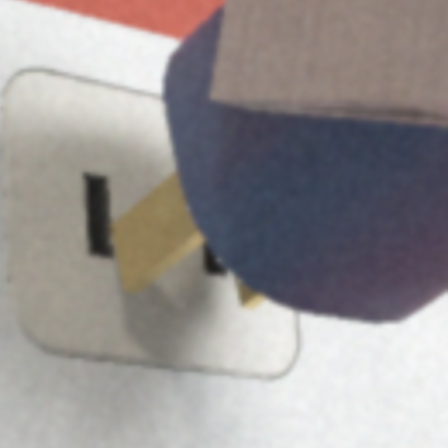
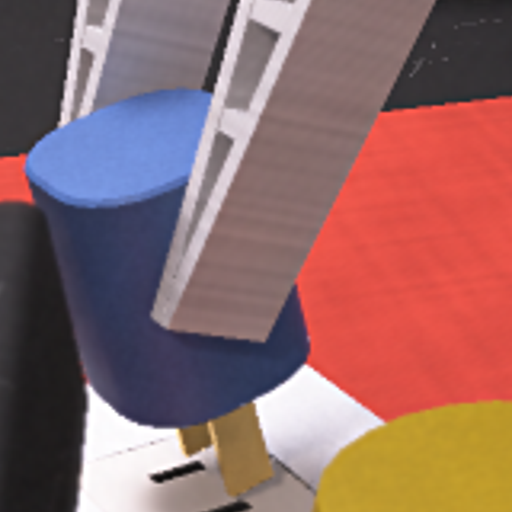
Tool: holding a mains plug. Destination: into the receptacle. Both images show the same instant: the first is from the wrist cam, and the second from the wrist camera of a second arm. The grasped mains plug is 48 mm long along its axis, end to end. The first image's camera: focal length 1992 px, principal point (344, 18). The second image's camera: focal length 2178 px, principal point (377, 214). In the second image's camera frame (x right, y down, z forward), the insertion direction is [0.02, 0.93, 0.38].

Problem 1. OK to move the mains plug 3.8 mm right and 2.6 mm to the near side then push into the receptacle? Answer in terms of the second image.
No. That move goes the wrong way. Tilt the mains plug's back end 10 deg right and 5 deg to the far side, pivoting on its tip. Shift the mains plug 3.8 mm left and 2.6 mm to the near side. Then push it straight in.
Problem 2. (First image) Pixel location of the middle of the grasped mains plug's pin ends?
(180, 270)
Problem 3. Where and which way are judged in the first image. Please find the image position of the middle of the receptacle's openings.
(157, 225)
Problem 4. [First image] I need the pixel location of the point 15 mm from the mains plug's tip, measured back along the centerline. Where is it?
(290, 184)
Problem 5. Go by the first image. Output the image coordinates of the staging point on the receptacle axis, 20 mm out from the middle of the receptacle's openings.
(309, 152)
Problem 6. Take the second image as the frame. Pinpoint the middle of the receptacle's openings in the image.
(199, 491)
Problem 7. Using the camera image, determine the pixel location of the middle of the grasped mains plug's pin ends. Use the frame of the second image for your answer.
(227, 466)
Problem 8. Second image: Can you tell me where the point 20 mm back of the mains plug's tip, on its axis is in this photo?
(192, 338)
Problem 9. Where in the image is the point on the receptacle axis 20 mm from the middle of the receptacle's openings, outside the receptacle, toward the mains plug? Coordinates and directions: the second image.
(191, 353)
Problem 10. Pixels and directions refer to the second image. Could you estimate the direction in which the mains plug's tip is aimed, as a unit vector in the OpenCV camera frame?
[0.19, 0.87, 0.46]
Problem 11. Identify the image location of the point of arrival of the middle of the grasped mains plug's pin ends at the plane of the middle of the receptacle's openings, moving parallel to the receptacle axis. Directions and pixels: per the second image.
(228, 480)
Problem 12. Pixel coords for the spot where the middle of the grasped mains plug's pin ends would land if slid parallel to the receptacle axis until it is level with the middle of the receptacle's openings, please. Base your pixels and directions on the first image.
(166, 276)
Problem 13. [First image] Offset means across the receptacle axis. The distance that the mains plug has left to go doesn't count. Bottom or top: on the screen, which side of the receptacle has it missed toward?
bottom
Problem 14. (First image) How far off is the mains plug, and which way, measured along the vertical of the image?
4.4 mm toward the bottom
